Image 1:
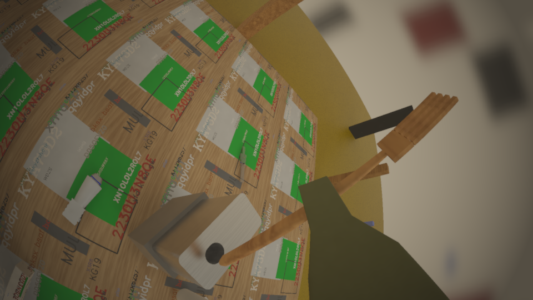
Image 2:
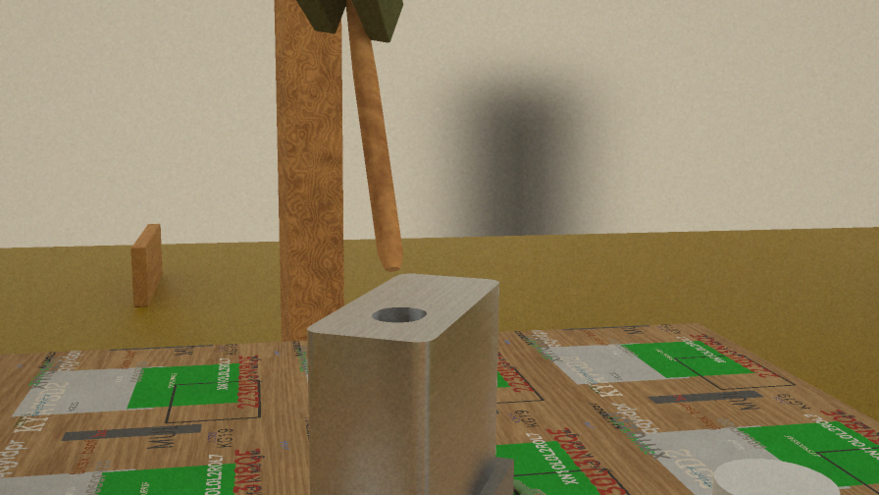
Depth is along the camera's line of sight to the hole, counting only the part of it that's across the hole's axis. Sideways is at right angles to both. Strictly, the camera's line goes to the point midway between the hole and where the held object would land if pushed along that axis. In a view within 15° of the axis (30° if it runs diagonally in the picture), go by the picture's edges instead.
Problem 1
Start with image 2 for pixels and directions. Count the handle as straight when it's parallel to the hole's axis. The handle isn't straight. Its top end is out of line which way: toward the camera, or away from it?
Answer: away
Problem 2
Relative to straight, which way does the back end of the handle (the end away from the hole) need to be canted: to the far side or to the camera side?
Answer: Camera side
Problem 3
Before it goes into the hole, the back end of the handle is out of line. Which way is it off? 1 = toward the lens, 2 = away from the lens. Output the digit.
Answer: 2
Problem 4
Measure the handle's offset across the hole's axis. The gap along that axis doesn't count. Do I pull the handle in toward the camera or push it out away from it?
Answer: Push it out away from the camera, 5 mm.
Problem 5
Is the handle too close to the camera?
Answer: Yes.
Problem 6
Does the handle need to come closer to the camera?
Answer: No.
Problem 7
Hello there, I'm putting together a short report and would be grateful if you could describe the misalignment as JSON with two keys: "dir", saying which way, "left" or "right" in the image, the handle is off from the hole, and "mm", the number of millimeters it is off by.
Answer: {"dir": "left", "mm": 2}
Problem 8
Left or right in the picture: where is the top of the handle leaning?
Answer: Left
